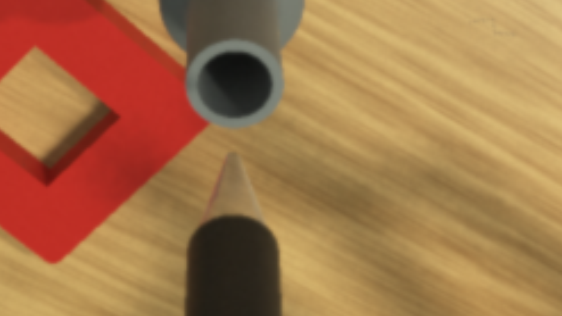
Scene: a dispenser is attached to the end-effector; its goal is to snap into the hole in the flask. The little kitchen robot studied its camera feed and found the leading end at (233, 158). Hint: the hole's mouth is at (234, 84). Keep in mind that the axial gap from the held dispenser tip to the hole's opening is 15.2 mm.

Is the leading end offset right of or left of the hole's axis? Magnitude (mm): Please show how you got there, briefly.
Leading end at (233, 158), hole at (234, 84)
Gap along the axis ≈ 15.2 mm
Pushed straight in, it lands at (231, 107)
Its miss has a component of 4.1 px left
Scale that way ≈ 6.88 px/mm
Offset = 4.1 / 6.88 = 0.6 mm
Answer: left, 0.6 mm
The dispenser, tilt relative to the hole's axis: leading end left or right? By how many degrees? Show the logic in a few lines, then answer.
Leading end at (233, 158)
30 mm back along its center line: (233, 281)
If it were straight, that would be at (236, 279)
The difference has a component of 3.8 px left
At about 8.17 px/mm, that's 3.8 / 8.17 = 0.5 mm
Its tail end leans asin(0.5 / 30) = 1° that way, so its leading end points right
Answer: right, 1°
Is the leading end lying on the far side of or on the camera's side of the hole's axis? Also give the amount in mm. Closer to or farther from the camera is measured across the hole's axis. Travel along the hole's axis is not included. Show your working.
Leading end at (233, 158), hole at (234, 84)
Gap along the axis ≈ 15.2 mm
Pushed straight in, it lands at (231, 107)
Its miss has a component of 22.7 px away from the camera
Scale that way ≈ 6.13 px/mm
Offset = 22.7 / 6.13 = 3.7 mm
Answer: far side, 3.7 mm
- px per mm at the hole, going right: 6.9
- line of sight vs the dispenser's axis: 30°
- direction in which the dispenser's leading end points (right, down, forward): [0.00, -0.53, 0.85]
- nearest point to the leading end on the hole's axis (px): (236, 135)
